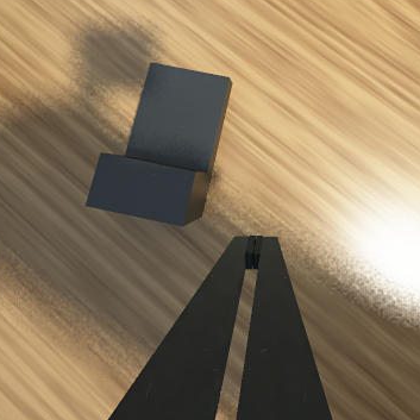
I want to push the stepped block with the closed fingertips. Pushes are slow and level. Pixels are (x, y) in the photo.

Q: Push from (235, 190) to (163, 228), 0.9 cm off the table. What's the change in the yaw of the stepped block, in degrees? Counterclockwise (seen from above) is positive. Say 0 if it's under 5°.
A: -28
